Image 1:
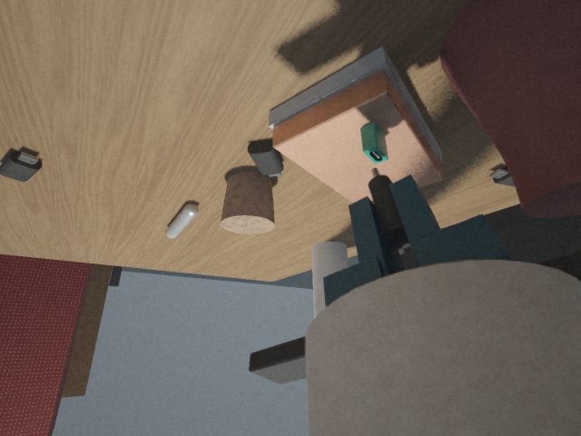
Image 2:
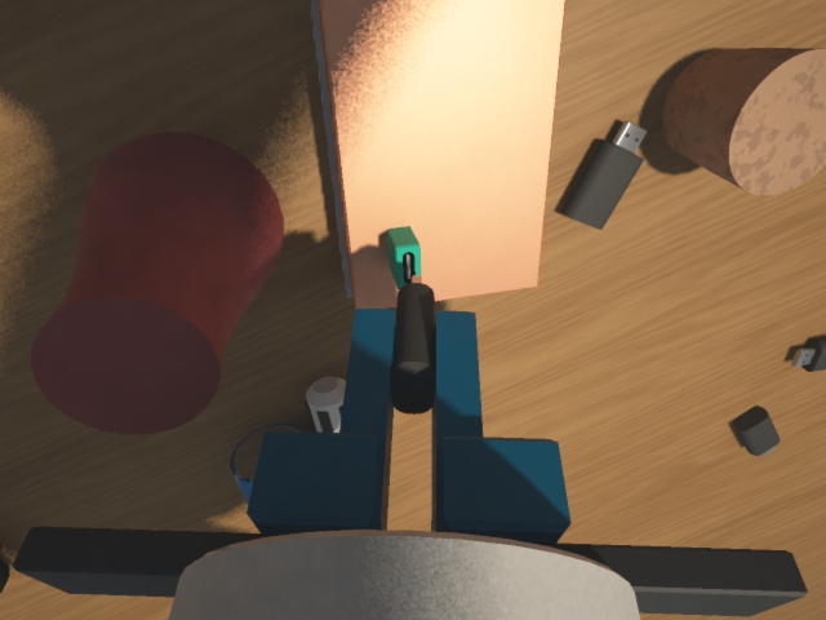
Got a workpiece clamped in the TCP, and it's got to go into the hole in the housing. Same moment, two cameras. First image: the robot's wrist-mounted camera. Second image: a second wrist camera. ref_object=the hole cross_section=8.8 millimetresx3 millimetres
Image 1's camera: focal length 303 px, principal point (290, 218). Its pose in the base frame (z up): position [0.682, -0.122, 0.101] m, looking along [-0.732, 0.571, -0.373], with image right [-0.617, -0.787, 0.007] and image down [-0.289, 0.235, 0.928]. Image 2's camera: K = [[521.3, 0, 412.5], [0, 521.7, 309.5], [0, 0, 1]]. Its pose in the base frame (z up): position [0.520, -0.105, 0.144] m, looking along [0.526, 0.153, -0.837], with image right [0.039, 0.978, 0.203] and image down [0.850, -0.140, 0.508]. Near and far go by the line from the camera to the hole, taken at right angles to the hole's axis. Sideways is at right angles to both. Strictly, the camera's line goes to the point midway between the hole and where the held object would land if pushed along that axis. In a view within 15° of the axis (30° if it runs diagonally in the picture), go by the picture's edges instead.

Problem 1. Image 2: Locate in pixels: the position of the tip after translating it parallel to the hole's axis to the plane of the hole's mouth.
(409, 271)
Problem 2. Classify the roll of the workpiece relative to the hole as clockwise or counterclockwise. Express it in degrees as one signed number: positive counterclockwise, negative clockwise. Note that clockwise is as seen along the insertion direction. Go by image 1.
-2
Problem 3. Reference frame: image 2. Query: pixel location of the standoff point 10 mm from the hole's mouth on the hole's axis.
(417, 287)
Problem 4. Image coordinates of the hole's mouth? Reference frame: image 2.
(409, 268)
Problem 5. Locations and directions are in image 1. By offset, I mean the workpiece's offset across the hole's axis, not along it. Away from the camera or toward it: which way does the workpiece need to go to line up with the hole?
away
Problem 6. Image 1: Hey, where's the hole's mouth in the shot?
(376, 156)
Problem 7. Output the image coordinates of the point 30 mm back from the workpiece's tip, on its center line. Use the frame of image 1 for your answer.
(401, 236)
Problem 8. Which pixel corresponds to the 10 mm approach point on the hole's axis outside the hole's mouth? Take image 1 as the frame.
(378, 177)
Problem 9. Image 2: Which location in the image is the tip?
(416, 288)
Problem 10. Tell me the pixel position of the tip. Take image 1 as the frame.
(377, 173)
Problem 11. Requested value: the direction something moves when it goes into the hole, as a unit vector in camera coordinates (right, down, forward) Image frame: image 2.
[-0.20, -0.51, 0.84]
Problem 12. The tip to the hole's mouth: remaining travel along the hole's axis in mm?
8.5 mm
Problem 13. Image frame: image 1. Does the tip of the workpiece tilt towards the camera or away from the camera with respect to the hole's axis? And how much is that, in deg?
Away, 13°
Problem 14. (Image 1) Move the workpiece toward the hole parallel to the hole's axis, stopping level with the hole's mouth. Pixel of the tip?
(375, 155)
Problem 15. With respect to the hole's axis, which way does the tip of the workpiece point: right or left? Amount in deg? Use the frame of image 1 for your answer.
Left, 10°
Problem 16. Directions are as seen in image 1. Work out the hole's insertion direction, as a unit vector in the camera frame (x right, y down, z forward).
[-0.01, -0.93, 0.37]
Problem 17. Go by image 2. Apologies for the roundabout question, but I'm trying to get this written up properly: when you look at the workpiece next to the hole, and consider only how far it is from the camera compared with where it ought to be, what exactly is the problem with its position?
It's too far from the camera
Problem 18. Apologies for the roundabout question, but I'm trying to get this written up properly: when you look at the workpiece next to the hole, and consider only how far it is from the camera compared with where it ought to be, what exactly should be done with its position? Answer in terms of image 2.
Move it closer to the camera
